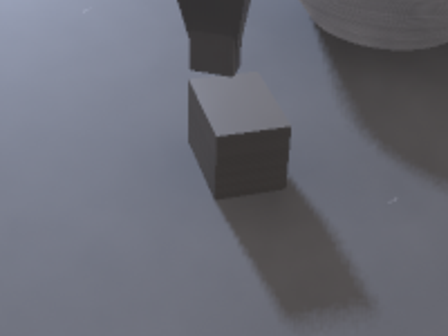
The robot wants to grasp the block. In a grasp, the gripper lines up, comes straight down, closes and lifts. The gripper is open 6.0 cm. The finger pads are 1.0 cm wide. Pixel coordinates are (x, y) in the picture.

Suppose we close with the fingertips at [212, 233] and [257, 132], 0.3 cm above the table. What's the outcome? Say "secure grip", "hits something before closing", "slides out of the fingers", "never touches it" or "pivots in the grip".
hits something before closing
